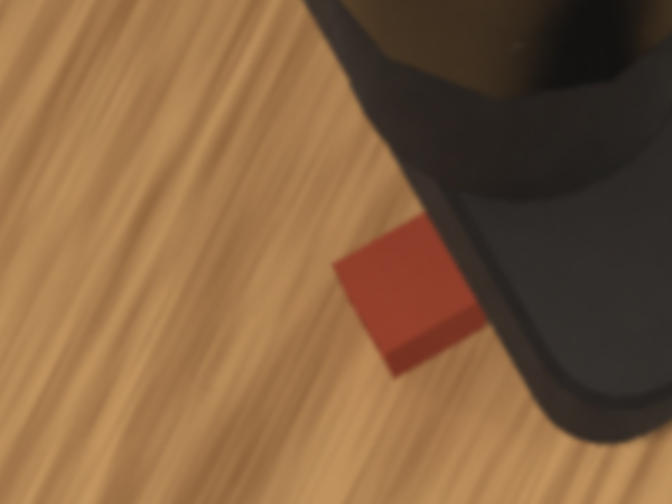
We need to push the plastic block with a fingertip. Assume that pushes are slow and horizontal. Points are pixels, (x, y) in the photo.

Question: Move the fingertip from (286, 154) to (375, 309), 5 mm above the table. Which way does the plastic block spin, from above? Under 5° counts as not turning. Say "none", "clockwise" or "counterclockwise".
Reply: counterclockwise
